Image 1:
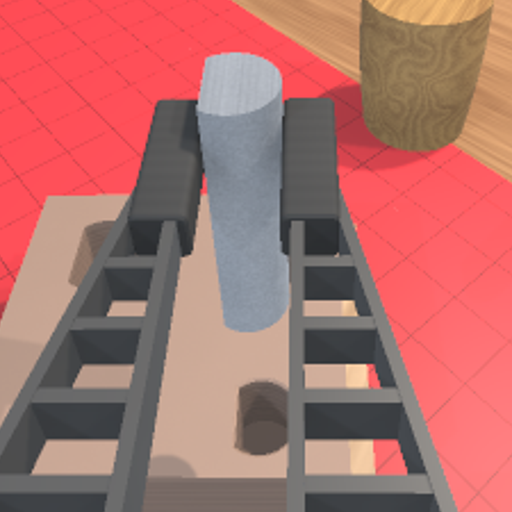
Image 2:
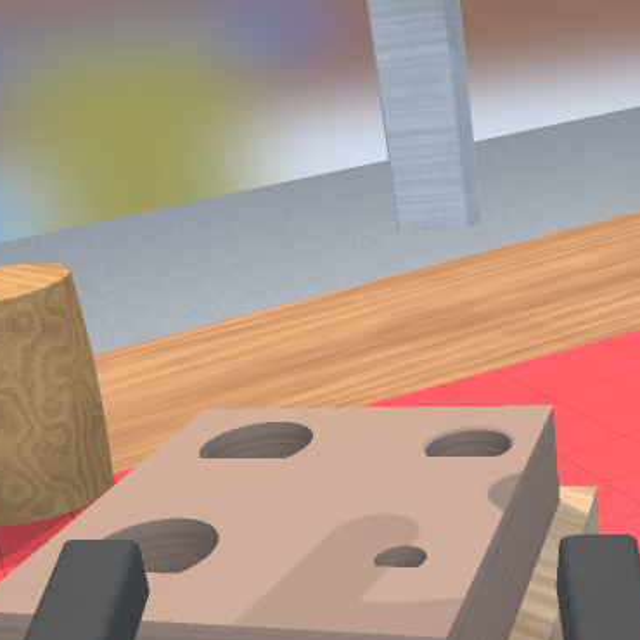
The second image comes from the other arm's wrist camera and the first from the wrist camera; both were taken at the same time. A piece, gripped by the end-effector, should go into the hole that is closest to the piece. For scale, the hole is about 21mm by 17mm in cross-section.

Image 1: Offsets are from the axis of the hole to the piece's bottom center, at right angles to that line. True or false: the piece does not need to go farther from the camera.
True
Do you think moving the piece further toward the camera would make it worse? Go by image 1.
No
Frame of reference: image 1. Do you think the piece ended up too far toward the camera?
No
